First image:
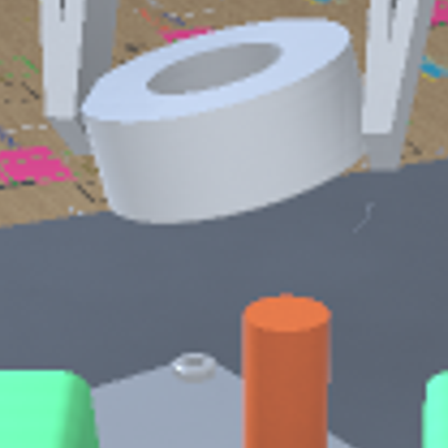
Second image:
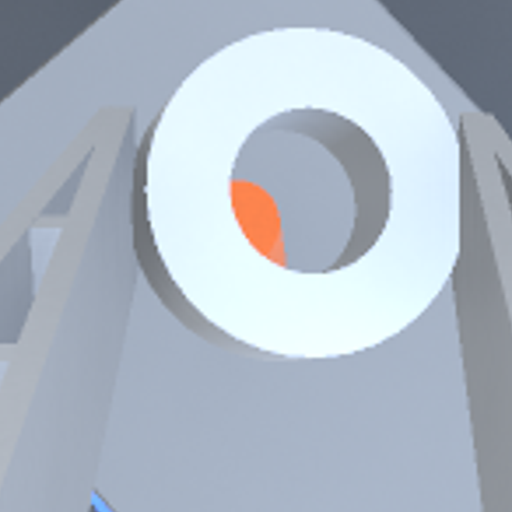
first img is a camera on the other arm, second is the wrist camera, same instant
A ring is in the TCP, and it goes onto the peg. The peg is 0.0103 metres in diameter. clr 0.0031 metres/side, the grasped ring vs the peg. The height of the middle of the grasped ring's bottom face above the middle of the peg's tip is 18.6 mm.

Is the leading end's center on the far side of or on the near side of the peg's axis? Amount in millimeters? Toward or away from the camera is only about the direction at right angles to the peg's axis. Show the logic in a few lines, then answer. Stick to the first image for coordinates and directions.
Leading end at (242, 166), peg at (287, 313)
Gap along the axis ≈ 18.6 mm
Pushed straight on, it lands at (241, 309)
Its miss has a component of 4.3 px to the far side
Scale that way ≈ 3.42 px/mm
Offset = 4.3 / 3.42 = 1.3 mm
Answer: Far side, 1.3 mm
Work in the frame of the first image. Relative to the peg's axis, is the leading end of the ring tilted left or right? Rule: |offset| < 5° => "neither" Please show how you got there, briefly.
Leading end at (242, 166)
10 mm back along its center line: (220, 89)
If it were straight, that would be at (242, 87)
The difference has a component of 21.8 px left
At about 8.53 px/mm, that's 21.8 / 8.53 = 2.6 mm
Its tail end leans asin(2.6 / 10) = 15° that way, so its leading end points right
Answer: Right
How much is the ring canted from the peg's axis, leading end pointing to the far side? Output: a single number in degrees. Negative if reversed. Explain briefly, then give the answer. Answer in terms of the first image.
If it were straight, the ring would be seen about 69° from end-on
It's seen about 72° from end-on
Its tail end leans 72 - 69 = 3° to the far side, so its leading end points to the near side
Answer: -3
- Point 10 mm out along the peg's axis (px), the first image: (287, 237)
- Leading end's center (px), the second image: (281, 206)
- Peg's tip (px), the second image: (236, 223)
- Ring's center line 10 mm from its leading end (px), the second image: (305, 193)
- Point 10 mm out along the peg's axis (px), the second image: (232, 211)
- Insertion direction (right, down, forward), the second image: [-0.03, 0.16, 0.99]
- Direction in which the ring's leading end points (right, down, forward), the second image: [-0.29, 0.15, 0.95]
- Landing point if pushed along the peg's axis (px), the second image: (283, 228)
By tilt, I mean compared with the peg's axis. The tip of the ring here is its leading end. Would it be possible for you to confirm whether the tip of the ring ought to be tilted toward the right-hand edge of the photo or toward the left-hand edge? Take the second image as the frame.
It ought to be tilted toward the right-hand edge.
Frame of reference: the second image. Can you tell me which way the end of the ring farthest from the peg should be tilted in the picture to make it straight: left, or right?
Left
